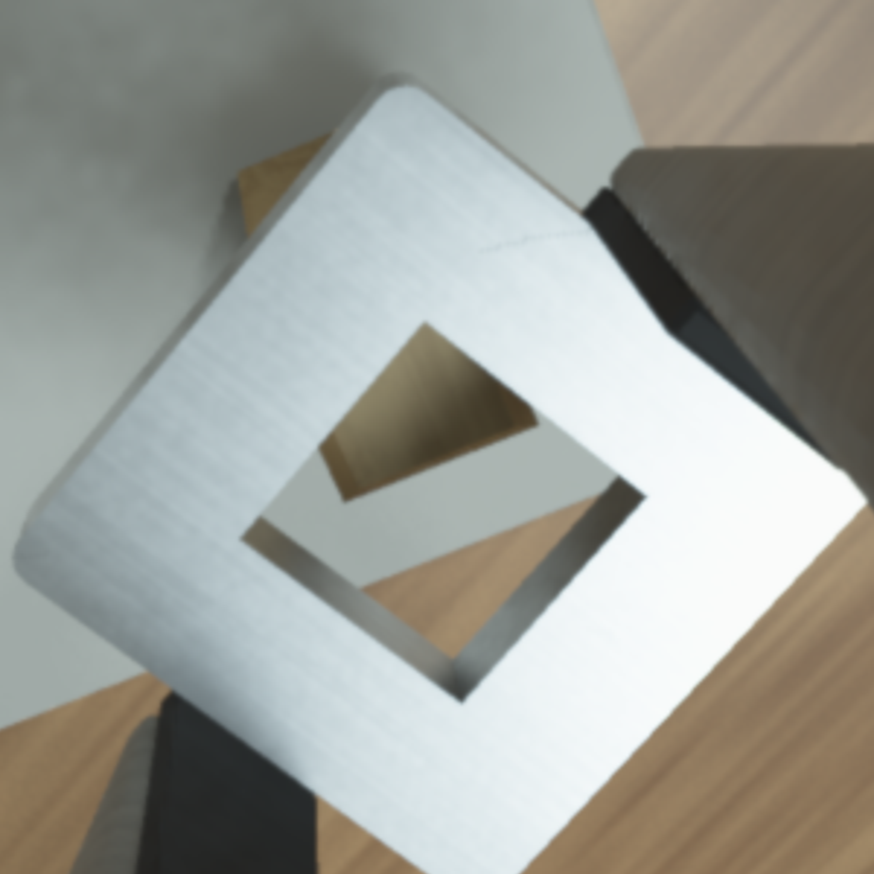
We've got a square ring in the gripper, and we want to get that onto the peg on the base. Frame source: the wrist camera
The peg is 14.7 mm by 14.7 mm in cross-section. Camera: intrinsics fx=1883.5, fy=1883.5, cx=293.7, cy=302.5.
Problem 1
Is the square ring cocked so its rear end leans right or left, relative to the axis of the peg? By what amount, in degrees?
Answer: Left, 2 degrees

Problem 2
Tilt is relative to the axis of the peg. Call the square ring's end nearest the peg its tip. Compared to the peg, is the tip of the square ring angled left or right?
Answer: Right.

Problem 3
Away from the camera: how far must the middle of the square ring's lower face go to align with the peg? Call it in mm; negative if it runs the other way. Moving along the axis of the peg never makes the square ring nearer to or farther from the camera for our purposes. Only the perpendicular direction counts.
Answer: -0.1

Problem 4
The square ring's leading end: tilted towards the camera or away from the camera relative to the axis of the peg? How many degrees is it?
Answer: Away, 11 degrees

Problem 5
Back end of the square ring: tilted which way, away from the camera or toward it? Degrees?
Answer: Toward the camera, 11°

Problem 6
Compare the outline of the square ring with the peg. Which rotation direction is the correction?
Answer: Clockwise

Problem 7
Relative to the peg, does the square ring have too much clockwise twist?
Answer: No.
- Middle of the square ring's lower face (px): (435, 480)
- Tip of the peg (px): (407, 390)
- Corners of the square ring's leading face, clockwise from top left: (394, 57), (861, 435), (472, 857), (15, 524)
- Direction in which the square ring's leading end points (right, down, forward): [0.00, -0.25, 0.97]
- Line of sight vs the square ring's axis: 21 degrees
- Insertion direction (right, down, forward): [-0.09, -0.42, 0.90]
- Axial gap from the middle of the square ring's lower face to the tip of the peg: 11.6 mm
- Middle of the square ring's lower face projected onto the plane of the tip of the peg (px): (409, 391)
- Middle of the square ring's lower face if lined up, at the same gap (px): (434, 479)
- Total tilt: 12 degrees
